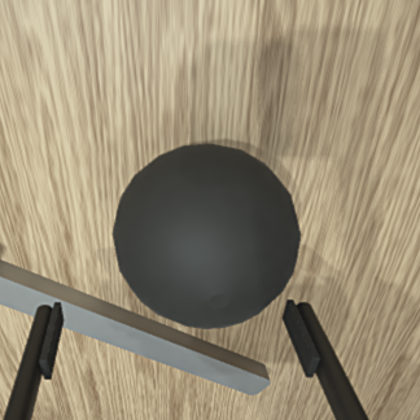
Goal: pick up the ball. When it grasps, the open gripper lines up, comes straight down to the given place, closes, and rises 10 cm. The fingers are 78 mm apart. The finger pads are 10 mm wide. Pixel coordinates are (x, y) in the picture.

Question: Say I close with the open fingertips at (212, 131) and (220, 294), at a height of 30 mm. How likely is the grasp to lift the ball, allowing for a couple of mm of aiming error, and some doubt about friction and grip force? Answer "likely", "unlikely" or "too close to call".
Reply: likely
